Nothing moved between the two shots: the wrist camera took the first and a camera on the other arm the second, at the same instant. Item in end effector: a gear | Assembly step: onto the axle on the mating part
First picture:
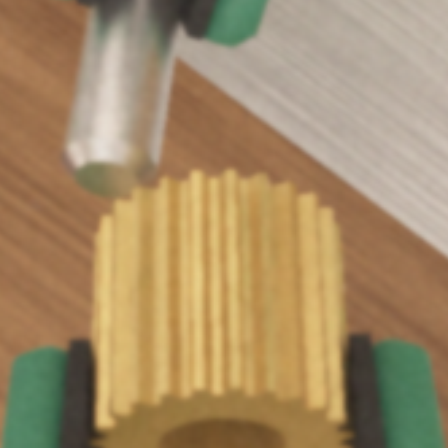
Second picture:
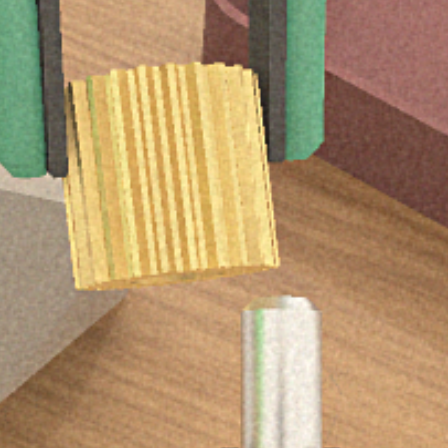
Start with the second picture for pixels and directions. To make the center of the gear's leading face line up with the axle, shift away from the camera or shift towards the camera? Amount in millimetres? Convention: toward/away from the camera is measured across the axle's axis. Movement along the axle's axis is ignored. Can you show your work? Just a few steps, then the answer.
The second picture: leading end at (178, 277), axle at (281, 298)
The first picture: leading end at (217, 239), axle at (106, 179)
Let g be the gap along the axis, d the offset away from the second picture's camera, and s the offset to the right in the second picture
s ≈ -12.2 mm
In the second picture it looks 2.4 mm out along the axis: 1.0 g - 0.08 d = 2.4
In the first picture it looks 3.9 mm out along the axis: 0.84 g + 0.54 d - 0.07 s = 3.9
Solving: g = 2.5 mm, d = 1.7 mm
Answer: 1.7 mm towards

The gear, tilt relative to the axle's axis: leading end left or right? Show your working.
Leading end at (178, 277)
20 mm back along its center line: (158, 109)
If it were straight, that would be at (178, 109)
The difference has a component of 20.0 px left
At about 8.45 px/mm, that's 20.0 / 8.45 = 2.4 mm
Its tail end leans asin(2.4 / 20) = 7° that way, so its leading end points right
Answer: Right
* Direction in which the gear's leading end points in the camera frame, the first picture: [-0.01, -0.87, 0.49]
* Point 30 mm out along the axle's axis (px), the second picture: (281, 43)
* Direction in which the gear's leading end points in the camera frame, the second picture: [0.12, 0.99, 0.02]
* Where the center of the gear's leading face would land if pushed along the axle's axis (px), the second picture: (178, 299)
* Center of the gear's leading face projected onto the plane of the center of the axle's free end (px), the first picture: (220, 217)

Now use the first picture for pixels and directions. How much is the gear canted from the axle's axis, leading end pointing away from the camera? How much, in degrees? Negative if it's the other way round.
1
